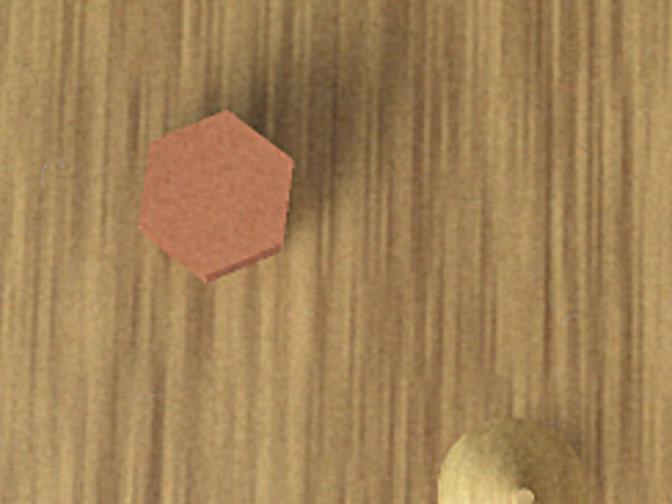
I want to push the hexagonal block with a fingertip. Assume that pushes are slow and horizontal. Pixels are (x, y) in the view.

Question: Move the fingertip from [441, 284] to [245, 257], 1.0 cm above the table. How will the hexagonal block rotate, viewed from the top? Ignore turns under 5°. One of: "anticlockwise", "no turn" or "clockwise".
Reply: clockwise
